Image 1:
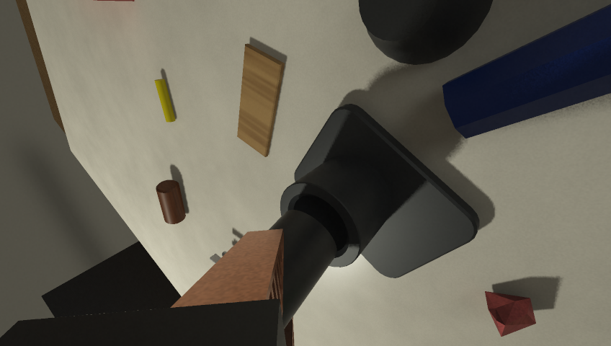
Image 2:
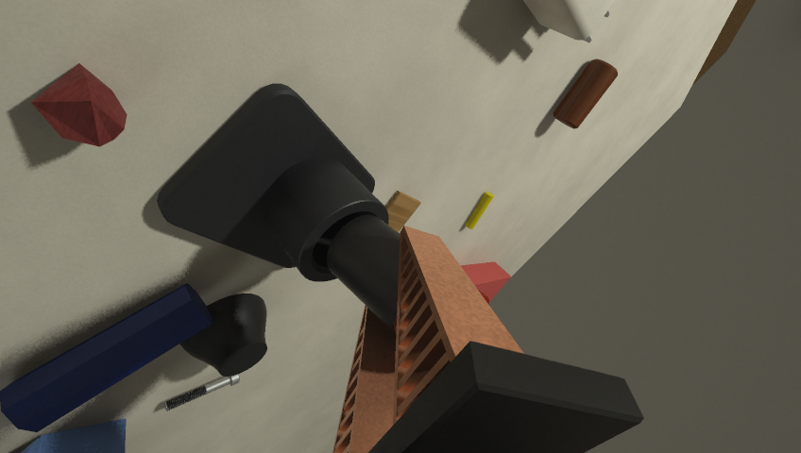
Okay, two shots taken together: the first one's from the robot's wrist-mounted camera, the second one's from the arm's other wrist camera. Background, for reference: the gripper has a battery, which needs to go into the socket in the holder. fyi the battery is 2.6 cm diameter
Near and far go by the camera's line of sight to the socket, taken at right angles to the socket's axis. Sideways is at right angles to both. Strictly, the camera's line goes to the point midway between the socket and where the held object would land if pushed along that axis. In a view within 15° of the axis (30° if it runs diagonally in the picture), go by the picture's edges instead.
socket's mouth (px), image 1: (316, 226)
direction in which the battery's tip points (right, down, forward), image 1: [0.58, -0.55, 0.60]
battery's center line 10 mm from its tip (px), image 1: (293, 253)

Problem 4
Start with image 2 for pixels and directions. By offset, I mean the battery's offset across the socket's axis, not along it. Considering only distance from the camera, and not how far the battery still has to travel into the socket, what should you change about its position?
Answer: Move it farther from the camera
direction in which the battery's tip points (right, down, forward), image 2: [-0.67, -0.47, 0.57]

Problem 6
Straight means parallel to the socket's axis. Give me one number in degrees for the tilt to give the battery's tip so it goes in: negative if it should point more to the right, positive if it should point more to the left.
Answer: -7°

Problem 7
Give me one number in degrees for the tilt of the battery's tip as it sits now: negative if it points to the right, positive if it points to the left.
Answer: +7°
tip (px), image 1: (309, 234)
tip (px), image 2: (356, 245)
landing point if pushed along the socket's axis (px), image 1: (314, 229)
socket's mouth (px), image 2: (347, 243)
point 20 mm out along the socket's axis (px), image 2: (379, 280)

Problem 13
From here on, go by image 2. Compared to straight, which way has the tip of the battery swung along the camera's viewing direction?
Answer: Away from the camera

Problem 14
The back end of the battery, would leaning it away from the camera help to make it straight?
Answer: Yes
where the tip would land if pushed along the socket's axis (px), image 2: (350, 239)
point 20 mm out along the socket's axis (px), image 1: (283, 257)

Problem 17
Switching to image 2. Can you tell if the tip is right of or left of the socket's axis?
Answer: right

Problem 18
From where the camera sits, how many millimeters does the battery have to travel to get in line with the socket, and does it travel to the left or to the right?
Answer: 2 mm, to the left

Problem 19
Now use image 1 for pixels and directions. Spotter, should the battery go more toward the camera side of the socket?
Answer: Yes

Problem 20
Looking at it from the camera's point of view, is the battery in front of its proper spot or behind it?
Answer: behind
